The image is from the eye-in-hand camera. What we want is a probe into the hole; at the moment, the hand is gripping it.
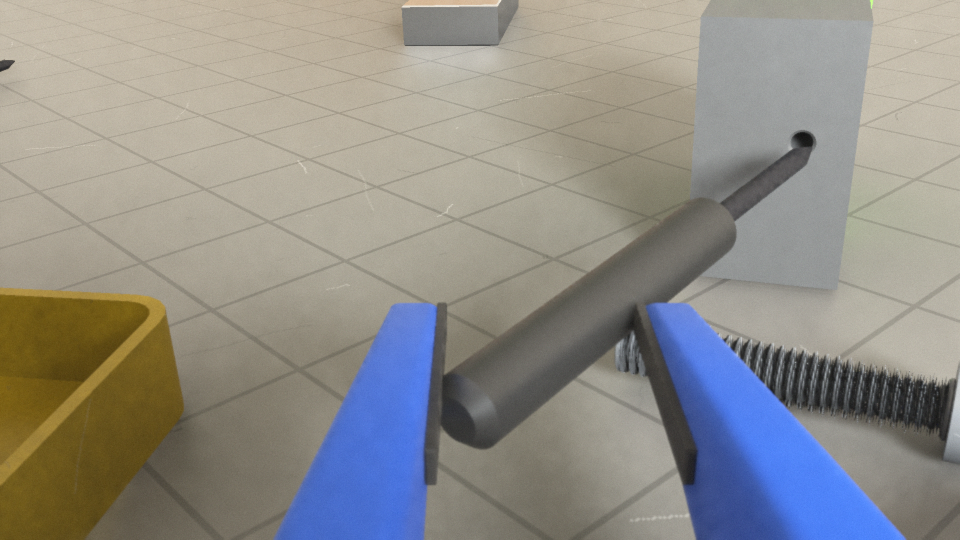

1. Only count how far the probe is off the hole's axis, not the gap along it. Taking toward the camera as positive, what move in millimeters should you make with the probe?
-1.7 mm

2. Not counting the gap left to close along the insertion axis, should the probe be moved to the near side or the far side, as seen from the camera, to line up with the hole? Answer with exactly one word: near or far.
far

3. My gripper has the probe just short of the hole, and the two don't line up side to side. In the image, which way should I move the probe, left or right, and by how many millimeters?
Left, 1.7 mm

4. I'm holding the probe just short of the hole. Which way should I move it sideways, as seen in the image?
Left.

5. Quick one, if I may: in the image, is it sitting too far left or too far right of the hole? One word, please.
right

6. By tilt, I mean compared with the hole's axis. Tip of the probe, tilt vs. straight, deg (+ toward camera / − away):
3°

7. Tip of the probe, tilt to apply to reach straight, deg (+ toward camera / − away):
-3°

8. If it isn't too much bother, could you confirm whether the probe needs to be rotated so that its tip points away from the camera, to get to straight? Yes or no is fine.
Yes

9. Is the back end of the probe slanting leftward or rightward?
It slants leftward.

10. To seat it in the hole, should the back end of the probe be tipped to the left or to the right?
right

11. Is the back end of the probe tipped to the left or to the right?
left
